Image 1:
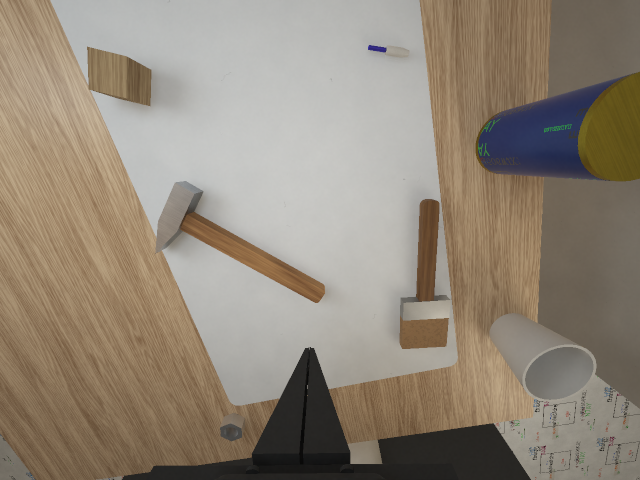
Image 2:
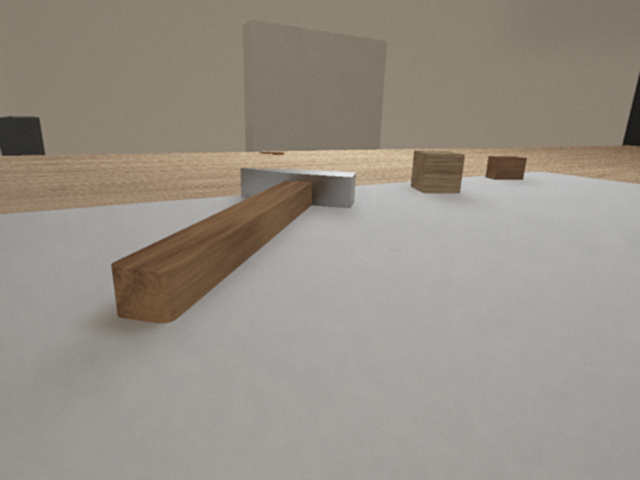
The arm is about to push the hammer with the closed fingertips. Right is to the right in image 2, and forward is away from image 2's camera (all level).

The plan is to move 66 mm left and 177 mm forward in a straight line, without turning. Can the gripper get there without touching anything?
Yes
